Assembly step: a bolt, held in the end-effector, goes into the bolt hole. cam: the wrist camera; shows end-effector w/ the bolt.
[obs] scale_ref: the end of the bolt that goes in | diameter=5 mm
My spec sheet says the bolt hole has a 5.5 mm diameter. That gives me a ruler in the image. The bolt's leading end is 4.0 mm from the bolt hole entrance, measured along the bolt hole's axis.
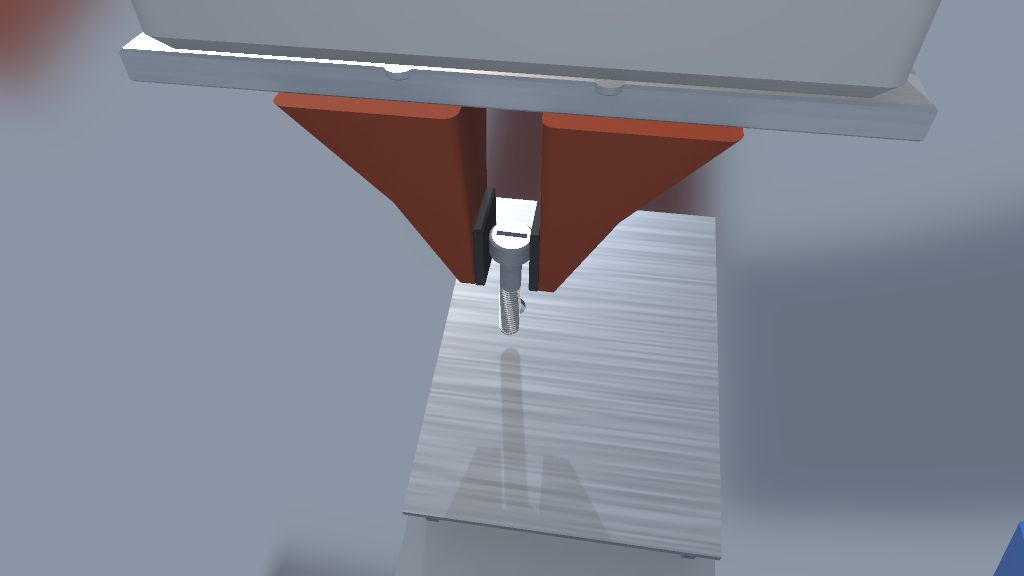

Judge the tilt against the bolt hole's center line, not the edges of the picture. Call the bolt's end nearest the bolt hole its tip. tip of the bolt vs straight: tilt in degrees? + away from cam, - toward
-7°
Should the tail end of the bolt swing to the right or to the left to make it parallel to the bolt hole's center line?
left
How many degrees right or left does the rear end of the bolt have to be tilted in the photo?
3° left.
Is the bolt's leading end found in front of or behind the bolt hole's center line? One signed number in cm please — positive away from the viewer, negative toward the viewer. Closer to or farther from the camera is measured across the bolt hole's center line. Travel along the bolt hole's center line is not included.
-0.86
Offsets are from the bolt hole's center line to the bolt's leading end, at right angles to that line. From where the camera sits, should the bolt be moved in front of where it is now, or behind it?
behind
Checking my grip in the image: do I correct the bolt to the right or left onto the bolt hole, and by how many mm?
Right, 1.8 mm
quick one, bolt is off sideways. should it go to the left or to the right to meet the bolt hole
to the right
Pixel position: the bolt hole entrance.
(515, 306)
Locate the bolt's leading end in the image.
(509, 327)
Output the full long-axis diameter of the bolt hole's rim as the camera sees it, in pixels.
21 px
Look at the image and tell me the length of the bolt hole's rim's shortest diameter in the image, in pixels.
18 px
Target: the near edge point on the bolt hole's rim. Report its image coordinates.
(515, 315)
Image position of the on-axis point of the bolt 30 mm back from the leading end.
(511, 242)
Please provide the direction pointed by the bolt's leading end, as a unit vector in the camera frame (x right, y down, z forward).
[-0.02, 0.65, 0.76]
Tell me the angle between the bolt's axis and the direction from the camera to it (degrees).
37°
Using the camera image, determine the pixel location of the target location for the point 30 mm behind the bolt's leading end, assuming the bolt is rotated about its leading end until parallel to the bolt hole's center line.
(504, 255)
